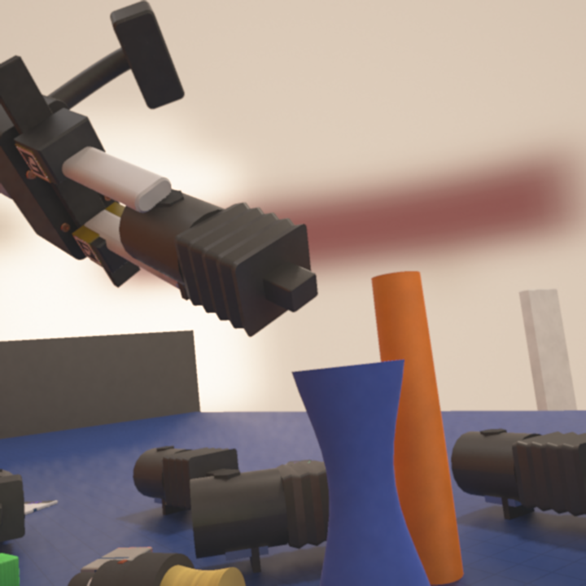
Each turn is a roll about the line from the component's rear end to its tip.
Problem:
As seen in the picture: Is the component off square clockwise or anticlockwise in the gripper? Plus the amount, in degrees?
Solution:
Clockwise, 12°
